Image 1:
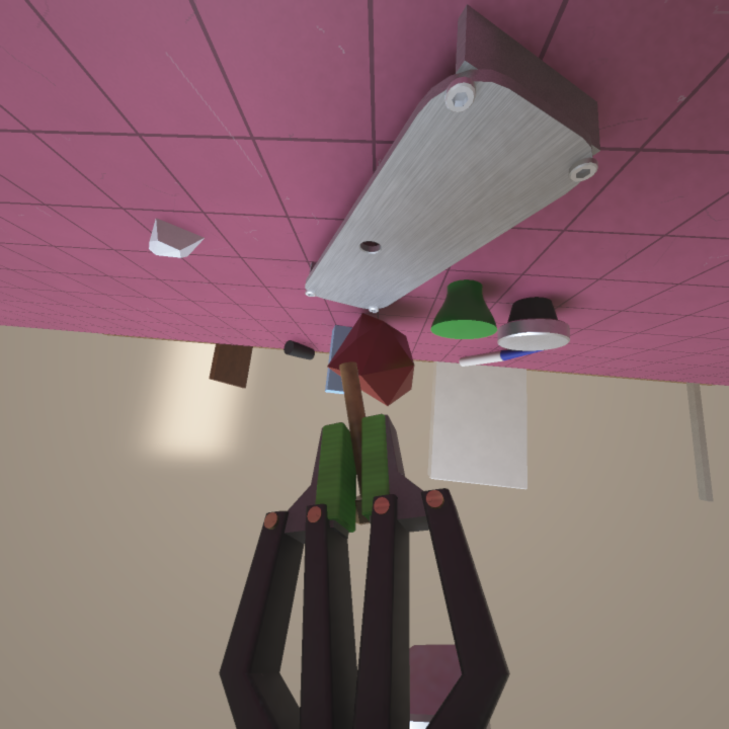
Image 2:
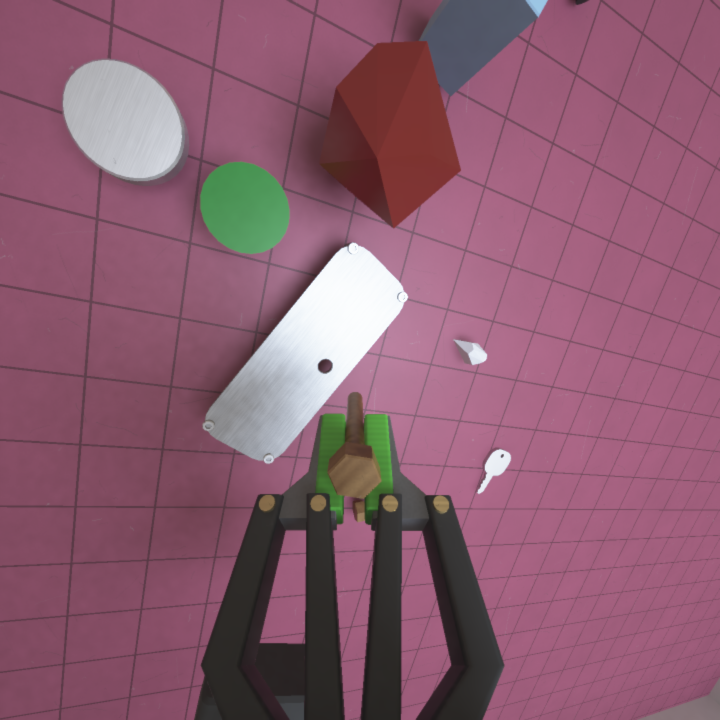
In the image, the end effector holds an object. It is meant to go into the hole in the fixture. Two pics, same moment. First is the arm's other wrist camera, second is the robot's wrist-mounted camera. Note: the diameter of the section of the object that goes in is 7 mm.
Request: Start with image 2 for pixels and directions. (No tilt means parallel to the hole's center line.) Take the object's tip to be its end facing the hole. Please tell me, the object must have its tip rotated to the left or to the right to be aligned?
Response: To the left.
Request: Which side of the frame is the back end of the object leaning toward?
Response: Left
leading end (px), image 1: (348, 364)
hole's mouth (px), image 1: (370, 247)
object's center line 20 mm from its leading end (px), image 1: (356, 413)
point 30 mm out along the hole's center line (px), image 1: (363, 313)
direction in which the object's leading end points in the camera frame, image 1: [-0.17, -0.95, 0.28]
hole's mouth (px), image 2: (325, 366)
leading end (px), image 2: (355, 398)
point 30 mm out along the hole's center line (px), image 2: (335, 383)
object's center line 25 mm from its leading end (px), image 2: (354, 424)
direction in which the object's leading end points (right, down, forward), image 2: [0.00, -0.27, 0.96]
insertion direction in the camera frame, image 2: [-0.28, -0.26, 0.92]
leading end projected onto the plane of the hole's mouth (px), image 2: (332, 366)
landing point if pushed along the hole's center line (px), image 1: (360, 248)
